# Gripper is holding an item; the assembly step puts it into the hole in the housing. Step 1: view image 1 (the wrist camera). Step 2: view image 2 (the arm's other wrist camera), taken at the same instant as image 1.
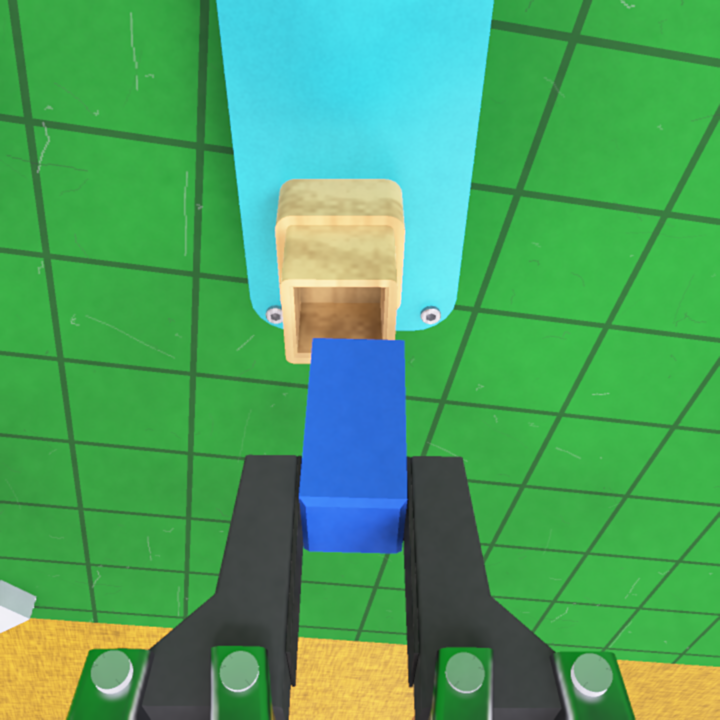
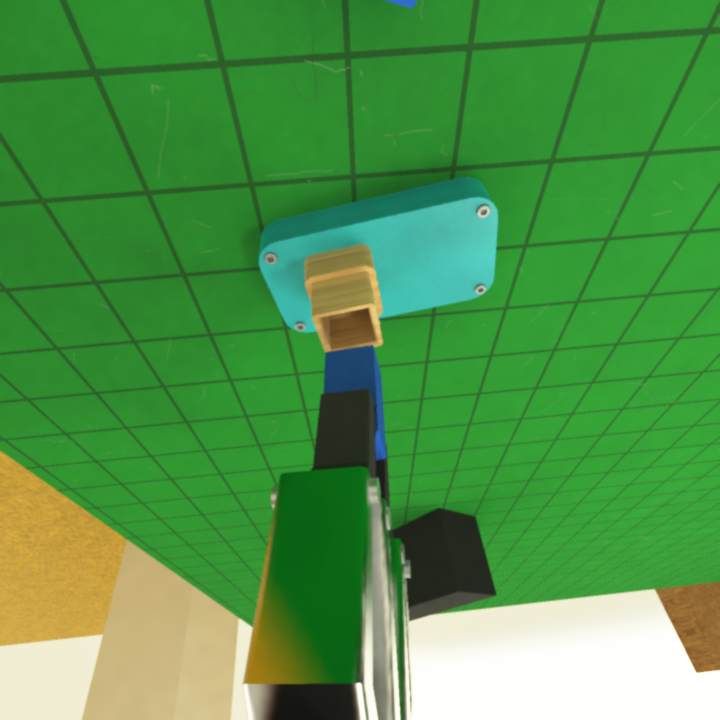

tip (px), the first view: [358, 364]
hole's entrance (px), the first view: [339, 323]
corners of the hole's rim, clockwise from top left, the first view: [292, 289], [385, 289], [382, 355], [297, 355]
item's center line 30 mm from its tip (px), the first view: [353, 518]
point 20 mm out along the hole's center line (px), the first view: [338, 405]
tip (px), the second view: [354, 361]
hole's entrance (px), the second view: [349, 331]
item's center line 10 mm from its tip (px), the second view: [354, 386]
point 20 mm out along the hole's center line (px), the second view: [354, 378]
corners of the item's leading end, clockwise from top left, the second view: [329, 351], [370, 345], [377, 371], [338, 377]
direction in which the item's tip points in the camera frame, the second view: [-0.02, -0.75, 0.66]
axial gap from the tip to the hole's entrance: 11 mm
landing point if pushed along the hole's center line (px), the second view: [351, 337]
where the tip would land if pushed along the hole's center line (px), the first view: [357, 323]
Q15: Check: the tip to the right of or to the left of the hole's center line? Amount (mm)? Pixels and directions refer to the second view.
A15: right, 1 mm
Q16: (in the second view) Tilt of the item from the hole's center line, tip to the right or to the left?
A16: right
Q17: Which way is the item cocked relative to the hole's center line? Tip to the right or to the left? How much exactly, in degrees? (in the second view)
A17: right, 4°
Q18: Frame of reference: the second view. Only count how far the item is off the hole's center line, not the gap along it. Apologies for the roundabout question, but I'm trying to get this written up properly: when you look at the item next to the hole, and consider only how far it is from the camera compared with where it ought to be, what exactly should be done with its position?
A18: Move it closer to the camera
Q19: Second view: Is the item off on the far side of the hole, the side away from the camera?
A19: Yes
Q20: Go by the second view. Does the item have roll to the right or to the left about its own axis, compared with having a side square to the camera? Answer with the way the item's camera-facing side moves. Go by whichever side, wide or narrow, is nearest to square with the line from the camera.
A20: left
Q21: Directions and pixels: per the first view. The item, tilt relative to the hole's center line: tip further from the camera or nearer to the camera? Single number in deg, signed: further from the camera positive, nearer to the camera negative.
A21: -4
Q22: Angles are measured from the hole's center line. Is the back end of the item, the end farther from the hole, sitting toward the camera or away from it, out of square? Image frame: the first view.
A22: Away from it
